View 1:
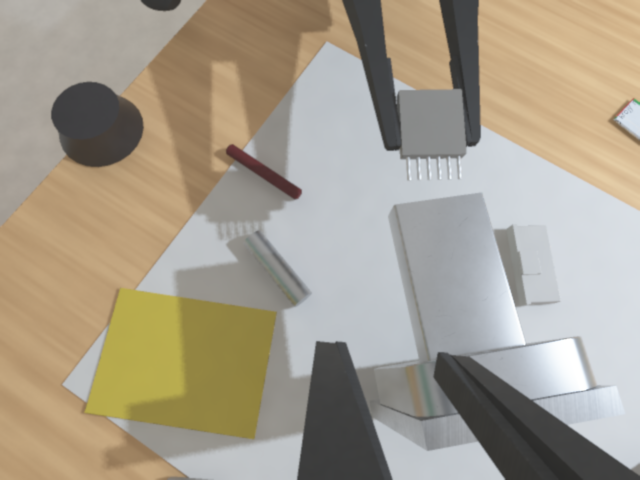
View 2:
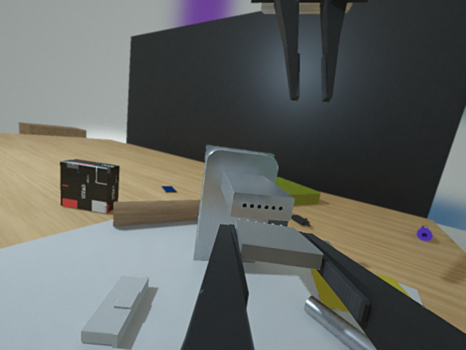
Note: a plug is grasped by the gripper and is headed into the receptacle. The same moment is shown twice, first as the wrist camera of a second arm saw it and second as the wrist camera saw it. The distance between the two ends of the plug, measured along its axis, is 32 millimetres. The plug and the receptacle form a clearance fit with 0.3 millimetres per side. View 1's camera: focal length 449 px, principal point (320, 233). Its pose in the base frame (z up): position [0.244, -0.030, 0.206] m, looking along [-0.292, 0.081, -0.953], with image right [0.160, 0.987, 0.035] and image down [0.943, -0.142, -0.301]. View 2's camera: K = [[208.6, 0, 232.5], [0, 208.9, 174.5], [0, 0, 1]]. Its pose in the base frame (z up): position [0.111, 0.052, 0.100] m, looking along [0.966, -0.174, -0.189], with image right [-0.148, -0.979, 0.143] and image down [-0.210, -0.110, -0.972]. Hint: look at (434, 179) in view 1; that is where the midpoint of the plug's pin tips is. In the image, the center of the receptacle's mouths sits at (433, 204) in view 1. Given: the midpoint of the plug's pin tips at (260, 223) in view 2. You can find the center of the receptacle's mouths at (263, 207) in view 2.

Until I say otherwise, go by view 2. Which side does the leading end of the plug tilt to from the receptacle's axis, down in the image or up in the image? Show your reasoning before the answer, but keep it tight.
Leading end at (260, 223)
30 mm back along its center line: (279, 253)
If it were straight, that would be at (290, 270)
The difference has a component of 16.8 px up in the image
At about 3.27 px/mm, that's 16.8 / 3.27 = 5.1 mm
Its back end leans asin(5.1 / 30) = 10° that way, so its leading end points down in the image
=> down

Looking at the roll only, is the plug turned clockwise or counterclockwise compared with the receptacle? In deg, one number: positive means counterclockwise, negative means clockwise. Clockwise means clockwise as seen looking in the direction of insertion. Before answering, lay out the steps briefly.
Across its leading end, its midline runs from (238, 220) to (282, 226)
Matched to the receptacle, that would run from (238, 220) to (282, 225)
So it's rolled about 2° clockwise
=> -2

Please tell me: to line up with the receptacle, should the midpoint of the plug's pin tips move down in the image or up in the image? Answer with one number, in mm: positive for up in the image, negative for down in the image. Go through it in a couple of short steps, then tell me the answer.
Leading end at (260, 223), receptacle at (263, 207)
Gap along the axis ≈ 10.2 mm
Pushed straight in, it lands at (254, 213)
Its miss has a component of 6.0 px down in the image
Scale that way ≈ 2.05 px/mm
Offset = 6.0 / 2.05 = 2.9 mm
=> 2.9

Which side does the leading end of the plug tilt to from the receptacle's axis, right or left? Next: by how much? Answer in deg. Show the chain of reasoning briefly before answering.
Leading end at (260, 223)
30 mm back along its center line: (279, 253)
If it were straight, that would be at (290, 270)
The difference has a component of 10.7 px left
At about 3.51 px/mm, that's 10.7 / 3.51 = 3.0 mm
Its back end leans asin(3.0 / 30) = 6° that way, so its leading end points right
=> 6° right

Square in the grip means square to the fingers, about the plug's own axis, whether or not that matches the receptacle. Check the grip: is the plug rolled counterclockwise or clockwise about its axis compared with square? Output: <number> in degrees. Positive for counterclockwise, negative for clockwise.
-2
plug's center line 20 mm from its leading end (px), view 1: (430, 124)
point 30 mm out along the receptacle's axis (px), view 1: (413, 125)
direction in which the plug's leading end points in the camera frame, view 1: [0.03, 0.99, -0.15]
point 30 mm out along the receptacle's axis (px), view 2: (290, 240)
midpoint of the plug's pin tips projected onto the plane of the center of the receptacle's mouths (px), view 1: (441, 207)
